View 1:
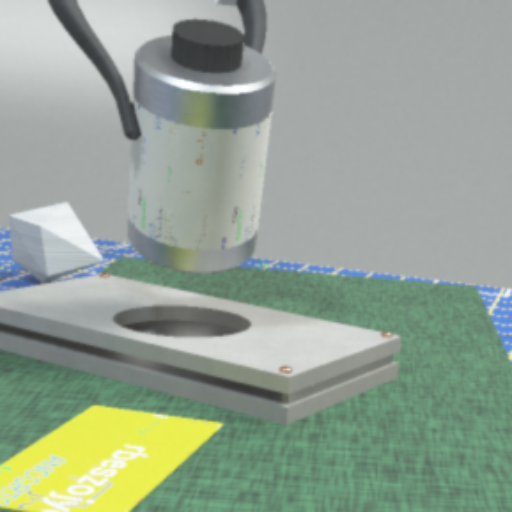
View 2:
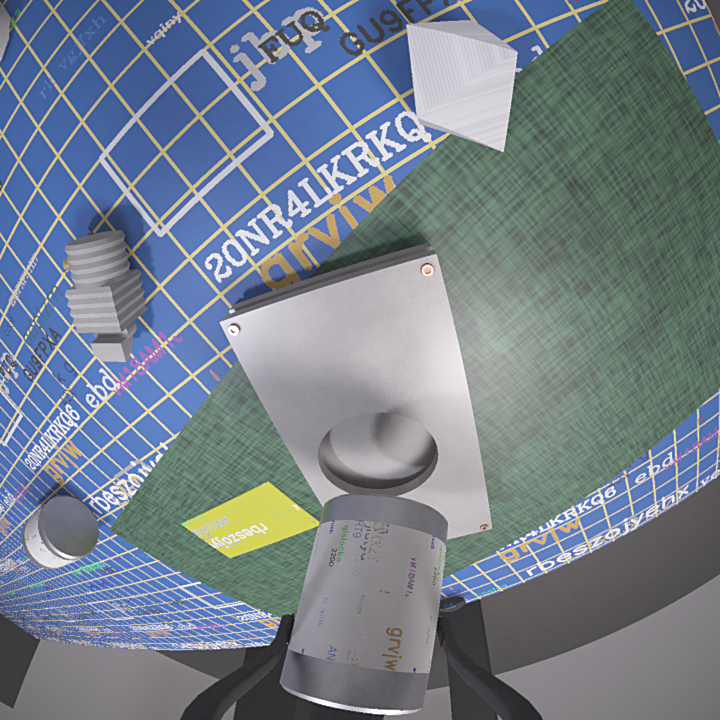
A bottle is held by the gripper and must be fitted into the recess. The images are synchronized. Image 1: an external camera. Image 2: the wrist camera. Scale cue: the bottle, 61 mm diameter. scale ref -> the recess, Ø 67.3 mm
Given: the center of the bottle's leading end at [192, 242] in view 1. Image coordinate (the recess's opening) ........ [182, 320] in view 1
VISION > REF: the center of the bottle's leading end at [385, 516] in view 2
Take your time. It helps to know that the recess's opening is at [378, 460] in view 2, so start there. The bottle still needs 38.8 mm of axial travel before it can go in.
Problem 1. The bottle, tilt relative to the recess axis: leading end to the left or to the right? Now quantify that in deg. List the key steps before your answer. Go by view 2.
Leading end at [385, 516]
50 mm back along its center line: [367, 616]
If it were straight, that would be at [387, 609]
The difference has a component of 20.5 px to the left
At about 2.37 px/mm, that's 20.5 / 2.37 = 8.6 mm
Its rear end leans asin(8.6 / 50) = 10° that way, so its leading end points to the right
Final answer: 10° right
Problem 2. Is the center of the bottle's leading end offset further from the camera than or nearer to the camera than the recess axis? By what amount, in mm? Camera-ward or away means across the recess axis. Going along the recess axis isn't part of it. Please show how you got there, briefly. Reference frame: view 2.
View 2: leading end at [385, 516], recess at [378, 460]
View 1: leading end at [192, 242], recess at [182, 320]
Let g be the gap along the axis, d the offset away from view 2's camera, and s the offset to the right in view 2
s ≈ 3.4 mm
In view 2 it looks 28.0 mm out along the axis: 0.7 g + 0.71 d - 0.01 s = 28.0
In view 1 it looks 38.1 mm out along the axis: 0.97 g - 0.19 d + 0.14 s = 38.1
Solving: g = 39.0 mm, d = 1.0 mm
Final answer: 1.0 mm further
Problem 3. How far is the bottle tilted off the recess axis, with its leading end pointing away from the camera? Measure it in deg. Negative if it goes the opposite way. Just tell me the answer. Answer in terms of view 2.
-18
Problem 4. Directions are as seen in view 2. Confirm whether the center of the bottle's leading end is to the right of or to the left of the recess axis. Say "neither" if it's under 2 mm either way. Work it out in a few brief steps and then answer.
Leading end at [385, 516], recess at [378, 460]
Gap along the axis ≈ 38.8 mm
Pushed straight in, it lands at [384, 461]
Its miss has a component of 6.2 px to the right
Scale that way ≈ 1.8 px/mm
Offset = 6.2 / 1.8 = 3.4 mm
Final answer: Right
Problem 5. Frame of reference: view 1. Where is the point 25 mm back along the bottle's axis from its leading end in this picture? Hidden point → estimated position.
[195, 195]
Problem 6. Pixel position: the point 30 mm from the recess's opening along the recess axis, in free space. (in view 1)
[184, 260]
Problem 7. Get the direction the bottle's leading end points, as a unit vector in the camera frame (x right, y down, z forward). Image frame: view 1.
[-0.18, 0.78, 0.61]
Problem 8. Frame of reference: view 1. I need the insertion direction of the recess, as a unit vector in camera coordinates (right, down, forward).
[-0.08, 0.95, 0.31]
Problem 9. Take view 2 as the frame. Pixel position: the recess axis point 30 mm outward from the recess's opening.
[378, 501]
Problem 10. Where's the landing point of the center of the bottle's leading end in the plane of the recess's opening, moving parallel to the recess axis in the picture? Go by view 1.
[189, 320]
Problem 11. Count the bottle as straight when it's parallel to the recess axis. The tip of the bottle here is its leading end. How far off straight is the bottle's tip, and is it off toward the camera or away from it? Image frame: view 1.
20°, away from the camera
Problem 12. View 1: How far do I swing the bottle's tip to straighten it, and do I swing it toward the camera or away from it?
20°, toward the camera
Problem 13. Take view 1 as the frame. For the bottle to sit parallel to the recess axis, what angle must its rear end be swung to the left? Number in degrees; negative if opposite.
2
